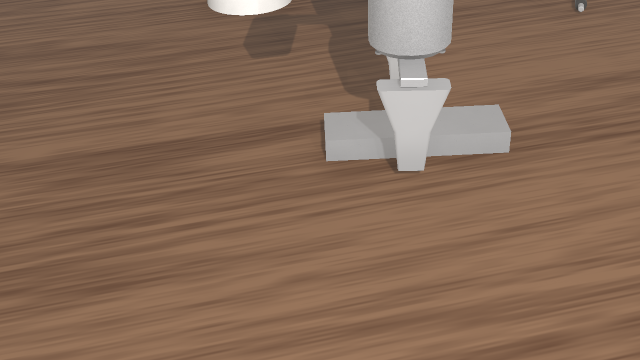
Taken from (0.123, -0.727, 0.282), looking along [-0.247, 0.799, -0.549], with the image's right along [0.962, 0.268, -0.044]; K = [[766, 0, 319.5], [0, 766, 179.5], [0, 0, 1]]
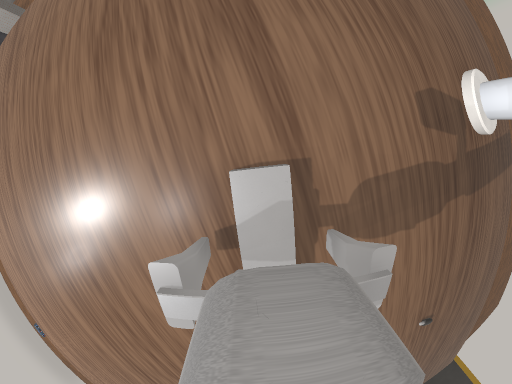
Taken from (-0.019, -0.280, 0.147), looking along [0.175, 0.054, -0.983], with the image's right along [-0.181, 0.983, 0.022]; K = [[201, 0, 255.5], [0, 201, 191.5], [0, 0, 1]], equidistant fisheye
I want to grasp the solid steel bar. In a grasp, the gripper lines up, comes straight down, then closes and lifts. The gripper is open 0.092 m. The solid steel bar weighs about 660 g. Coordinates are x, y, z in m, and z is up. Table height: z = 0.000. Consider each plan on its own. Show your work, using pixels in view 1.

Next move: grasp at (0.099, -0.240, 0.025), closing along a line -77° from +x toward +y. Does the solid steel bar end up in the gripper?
Open fingertips: (500, 140) and (481, 78)
Their height above the table: 0.025 m
Way in: clear.
Between the pads: nothing. They close 0.009 m short of it.
Answer: No.

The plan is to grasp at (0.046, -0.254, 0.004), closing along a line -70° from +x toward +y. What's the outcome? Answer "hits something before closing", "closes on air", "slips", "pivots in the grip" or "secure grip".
Open fingertips: (399, 106) and (422, 170)
Their height above the table: 0.004 m
Way in: clear.
The fingers overlap it by 0.013 m from their tips.
Width at the pads: 0.040 m
Once gripped, the pads press on it head-on.
Weight: about 660 g
Center of mass: (414, 132), 0.003 m horizontally from the middle of where it's gripped
The pads can hold that.
Answer: secure grip

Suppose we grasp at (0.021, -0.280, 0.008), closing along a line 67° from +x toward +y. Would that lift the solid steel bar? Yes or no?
Open fingertips: (327, 176) and (405, 120)
Their height above the table: 0.008 m
Way in: a finger hits the solid steel bar at (413, 112).
Answer: No

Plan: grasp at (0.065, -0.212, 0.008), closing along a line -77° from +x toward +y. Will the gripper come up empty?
Open fingertips: (451, 137) and (439, 79)
Their height above the table: 0.008 m
Way in: a finger hits the solid steel bar at (442, 128).
Answer: Yes.

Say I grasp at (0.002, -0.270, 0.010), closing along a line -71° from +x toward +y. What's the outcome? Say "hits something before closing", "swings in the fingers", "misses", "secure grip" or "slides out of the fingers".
Open fingertips: (340, 104) and (351, 168)
Their height above the table: 0.010 m
Way in: clear.
The fingers overlap it by 0.007 m from their tips.
Width at the pads: 0.039 m
Once gripped, the pads press on it head-on.
Weight: about 660 g
Center of mass: (414, 132), 0.050 m horizontally from the middle of where it's gripped
That's more twist than the pads can resist.
Answer: swings in the fingers
